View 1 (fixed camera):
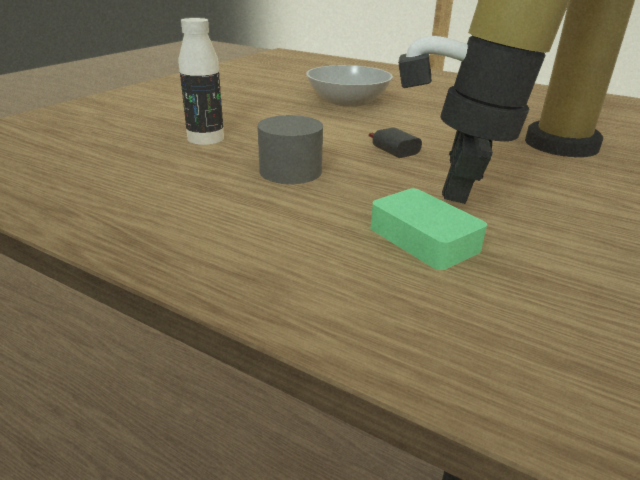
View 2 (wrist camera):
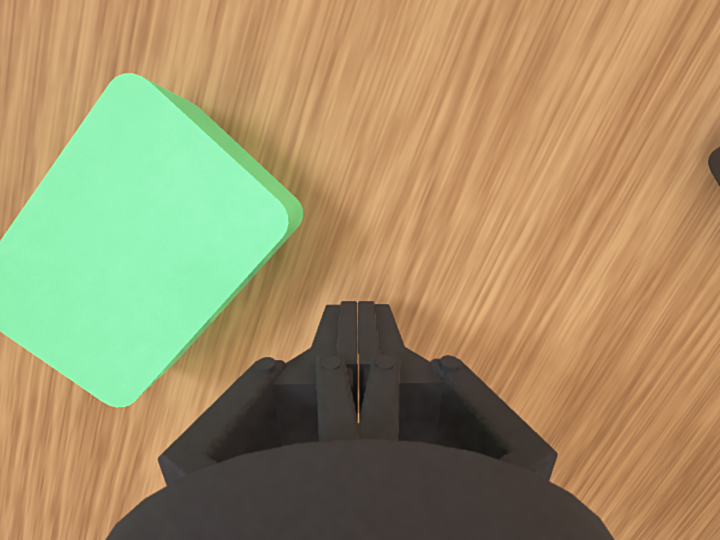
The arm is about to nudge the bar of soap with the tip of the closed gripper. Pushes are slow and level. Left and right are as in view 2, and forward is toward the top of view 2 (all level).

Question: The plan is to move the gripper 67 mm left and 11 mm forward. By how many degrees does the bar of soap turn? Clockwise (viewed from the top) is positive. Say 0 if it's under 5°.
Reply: 31

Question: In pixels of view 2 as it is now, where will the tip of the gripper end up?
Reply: [155, 301]

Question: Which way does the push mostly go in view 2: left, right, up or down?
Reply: left

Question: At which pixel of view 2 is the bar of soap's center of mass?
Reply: [151, 253]

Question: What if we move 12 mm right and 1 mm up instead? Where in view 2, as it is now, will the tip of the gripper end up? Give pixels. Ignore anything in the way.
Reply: [394, 331]

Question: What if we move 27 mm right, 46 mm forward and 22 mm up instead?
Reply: [467, 193]

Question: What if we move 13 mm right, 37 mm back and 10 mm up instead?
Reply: [394, 442]

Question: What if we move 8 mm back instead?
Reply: [357, 350]
